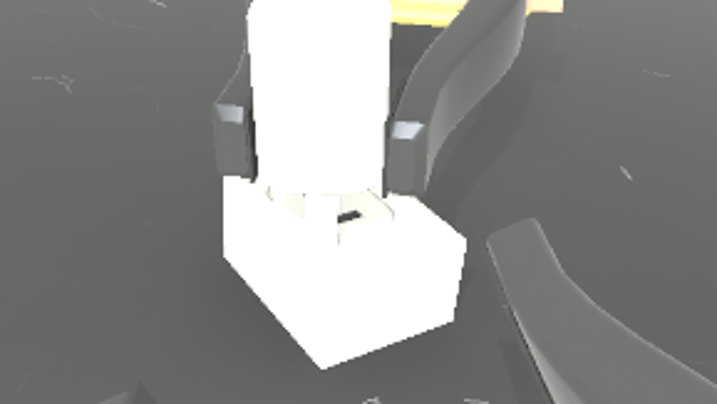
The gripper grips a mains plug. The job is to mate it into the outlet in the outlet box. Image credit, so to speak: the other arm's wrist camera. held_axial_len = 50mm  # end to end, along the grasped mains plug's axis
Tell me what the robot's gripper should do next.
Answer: Swing the mains plug's upper end 4 deg right, pivoting on its leading end. Twist it 34 deg counterclockwise, as seen from its upper end. Shift the mains plug 0.8 mm right and 12.4 mm away from the camera. Then slide it straight in.
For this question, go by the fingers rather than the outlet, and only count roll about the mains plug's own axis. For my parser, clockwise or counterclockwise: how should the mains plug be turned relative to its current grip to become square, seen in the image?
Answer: clockwise
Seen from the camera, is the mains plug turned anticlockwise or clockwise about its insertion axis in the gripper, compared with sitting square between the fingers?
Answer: Anticlockwise
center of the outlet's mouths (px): (330, 203)
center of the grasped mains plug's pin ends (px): (324, 229)
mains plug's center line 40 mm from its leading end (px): (320, 55)
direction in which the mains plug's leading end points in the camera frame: [0.02, 0.78, 0.62]
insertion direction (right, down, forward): [-0.05, 0.79, 0.61]
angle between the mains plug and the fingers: 90 deg
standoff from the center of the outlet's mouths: 1.1 mm
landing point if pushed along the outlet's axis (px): (324, 233)
